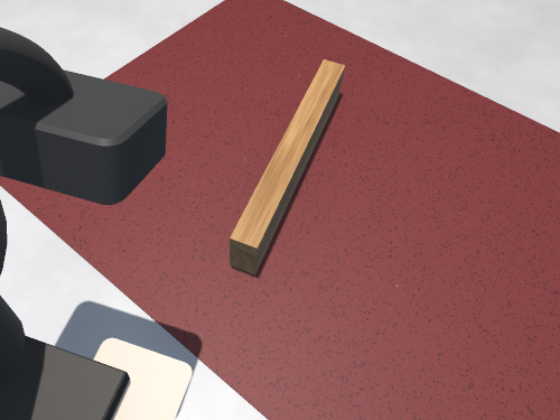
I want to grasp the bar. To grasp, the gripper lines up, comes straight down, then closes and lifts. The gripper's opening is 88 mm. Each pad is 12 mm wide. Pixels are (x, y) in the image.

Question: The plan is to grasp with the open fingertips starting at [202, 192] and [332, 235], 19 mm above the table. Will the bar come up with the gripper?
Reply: Yes
